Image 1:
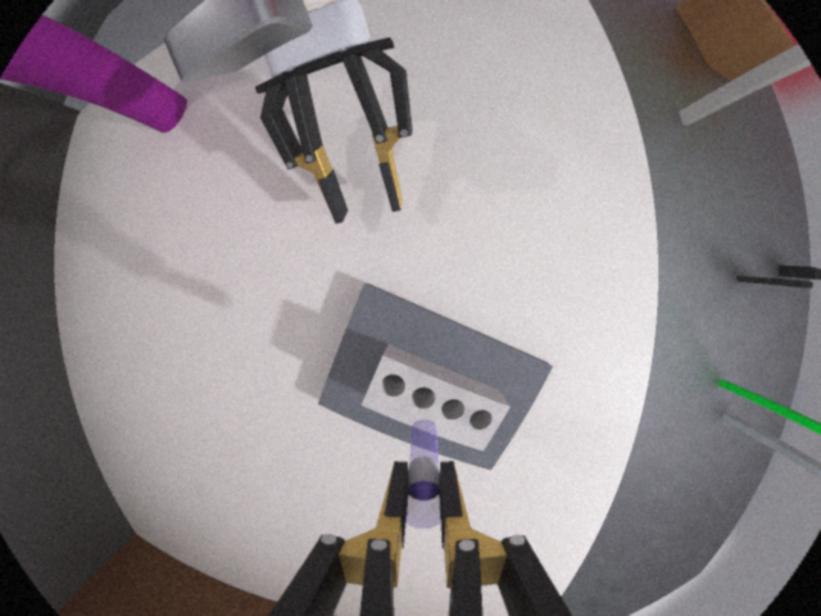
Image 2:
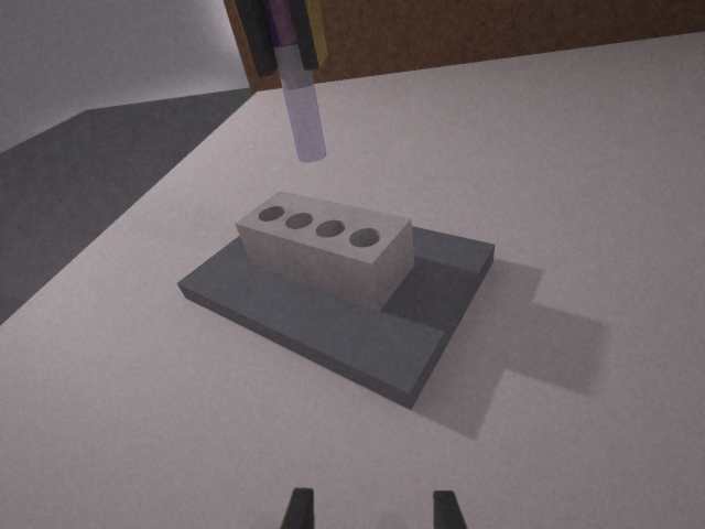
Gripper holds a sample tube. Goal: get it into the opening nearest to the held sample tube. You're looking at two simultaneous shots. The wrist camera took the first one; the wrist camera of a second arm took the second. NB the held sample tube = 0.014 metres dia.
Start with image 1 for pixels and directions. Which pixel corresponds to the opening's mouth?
[423, 398]
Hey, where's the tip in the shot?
[424, 428]
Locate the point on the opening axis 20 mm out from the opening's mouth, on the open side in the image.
[423, 410]
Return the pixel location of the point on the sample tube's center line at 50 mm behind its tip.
[423, 493]
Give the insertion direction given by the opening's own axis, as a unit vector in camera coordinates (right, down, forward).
[0.05, -0.11, 0.99]
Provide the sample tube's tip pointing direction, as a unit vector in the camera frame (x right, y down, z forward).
[0.04, -0.21, 0.98]
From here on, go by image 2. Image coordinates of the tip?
[312, 158]
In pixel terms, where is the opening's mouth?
[330, 228]
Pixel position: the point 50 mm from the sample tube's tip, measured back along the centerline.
[289, 41]
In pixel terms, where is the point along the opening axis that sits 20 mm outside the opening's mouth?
[323, 197]
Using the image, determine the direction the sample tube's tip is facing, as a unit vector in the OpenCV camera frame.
[0.14, 0.83, 0.55]
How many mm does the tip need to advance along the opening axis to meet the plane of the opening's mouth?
42.2 mm
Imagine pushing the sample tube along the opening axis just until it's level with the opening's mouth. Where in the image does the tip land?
[329, 228]
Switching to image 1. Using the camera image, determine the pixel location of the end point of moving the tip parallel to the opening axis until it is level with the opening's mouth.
[424, 398]
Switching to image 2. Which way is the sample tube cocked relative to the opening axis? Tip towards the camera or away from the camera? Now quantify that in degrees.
towards, 5.7°
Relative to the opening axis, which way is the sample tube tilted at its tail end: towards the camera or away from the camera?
away
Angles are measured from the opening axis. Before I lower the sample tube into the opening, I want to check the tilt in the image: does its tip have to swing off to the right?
Yes
